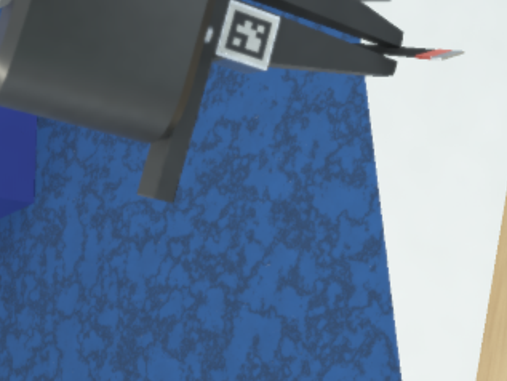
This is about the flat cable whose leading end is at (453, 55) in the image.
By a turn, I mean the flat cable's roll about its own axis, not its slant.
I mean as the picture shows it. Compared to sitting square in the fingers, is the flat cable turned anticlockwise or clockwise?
Anticlockwise
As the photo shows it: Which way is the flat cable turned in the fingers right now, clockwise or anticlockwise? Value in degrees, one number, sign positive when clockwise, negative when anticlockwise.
-27
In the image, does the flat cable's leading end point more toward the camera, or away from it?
Toward
